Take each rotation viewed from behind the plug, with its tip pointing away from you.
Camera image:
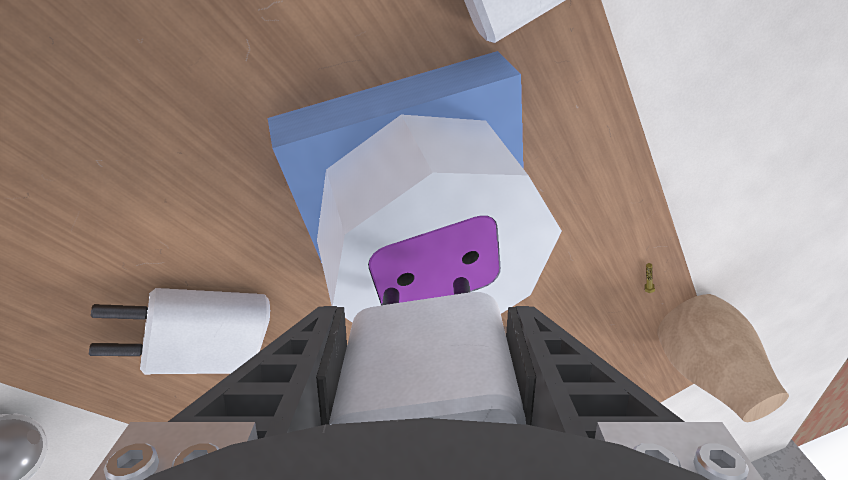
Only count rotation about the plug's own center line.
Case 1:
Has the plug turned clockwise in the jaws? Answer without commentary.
no
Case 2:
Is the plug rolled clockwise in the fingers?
no
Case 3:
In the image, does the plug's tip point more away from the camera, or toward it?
away
